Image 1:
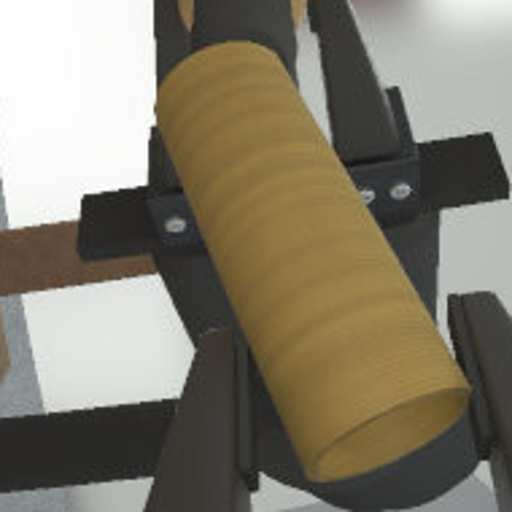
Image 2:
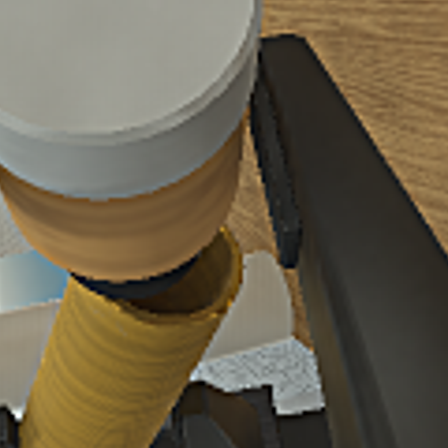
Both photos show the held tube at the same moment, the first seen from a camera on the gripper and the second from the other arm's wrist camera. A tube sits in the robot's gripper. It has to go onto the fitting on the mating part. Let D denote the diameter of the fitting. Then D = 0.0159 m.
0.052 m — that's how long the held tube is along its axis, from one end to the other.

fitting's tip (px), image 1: (244, 68)
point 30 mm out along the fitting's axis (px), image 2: (140, 305)
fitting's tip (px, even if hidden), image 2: (131, 241)
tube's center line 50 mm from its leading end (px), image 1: (383, 420)
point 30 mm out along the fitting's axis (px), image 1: (248, 202)
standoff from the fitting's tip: 5 mm
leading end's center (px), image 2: (164, 255)
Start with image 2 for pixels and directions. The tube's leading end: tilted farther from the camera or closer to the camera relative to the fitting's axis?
farther
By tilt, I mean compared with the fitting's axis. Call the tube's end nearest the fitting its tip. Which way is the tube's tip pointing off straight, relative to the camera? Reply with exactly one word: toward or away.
away
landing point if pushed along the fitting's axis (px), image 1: (220, 75)
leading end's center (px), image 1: (220, 95)
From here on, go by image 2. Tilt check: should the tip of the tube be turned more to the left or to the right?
left
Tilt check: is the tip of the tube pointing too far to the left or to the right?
right
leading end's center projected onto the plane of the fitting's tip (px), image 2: (163, 241)
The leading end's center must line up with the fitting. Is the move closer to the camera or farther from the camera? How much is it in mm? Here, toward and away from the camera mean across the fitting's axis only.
0 mm
